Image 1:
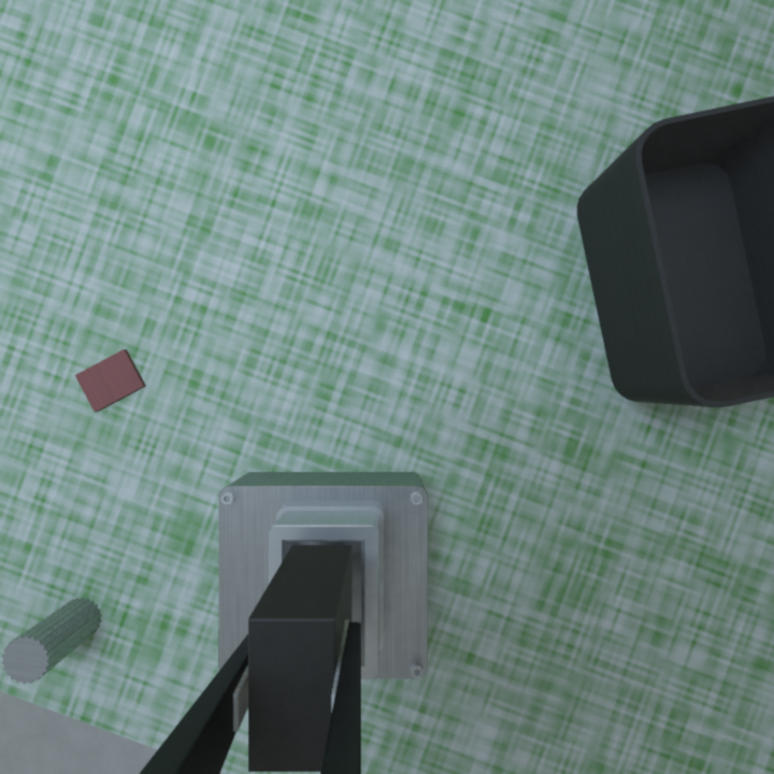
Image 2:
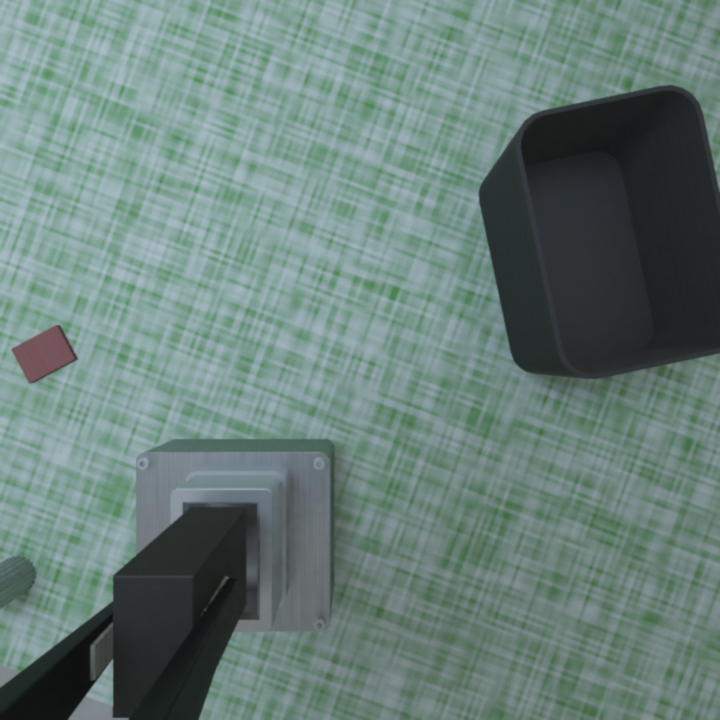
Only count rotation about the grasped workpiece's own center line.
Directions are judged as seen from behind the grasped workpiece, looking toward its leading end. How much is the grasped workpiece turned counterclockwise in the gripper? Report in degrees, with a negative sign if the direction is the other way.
0
